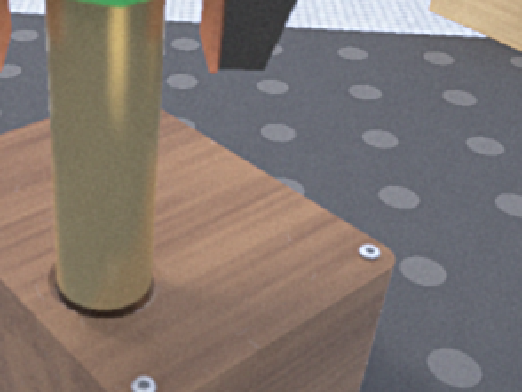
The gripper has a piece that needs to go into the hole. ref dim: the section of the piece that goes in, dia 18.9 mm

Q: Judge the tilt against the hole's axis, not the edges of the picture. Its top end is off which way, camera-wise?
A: Toward the camera.

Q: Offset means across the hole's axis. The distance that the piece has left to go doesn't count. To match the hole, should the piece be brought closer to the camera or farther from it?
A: Farther
